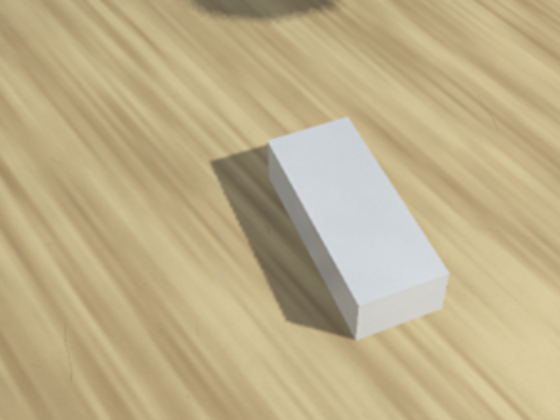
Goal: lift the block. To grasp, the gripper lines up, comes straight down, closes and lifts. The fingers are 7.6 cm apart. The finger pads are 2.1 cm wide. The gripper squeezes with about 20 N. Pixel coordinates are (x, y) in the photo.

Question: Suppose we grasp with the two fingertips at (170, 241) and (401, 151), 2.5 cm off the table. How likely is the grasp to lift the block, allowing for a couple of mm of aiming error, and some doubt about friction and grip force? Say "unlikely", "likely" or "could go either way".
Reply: unlikely
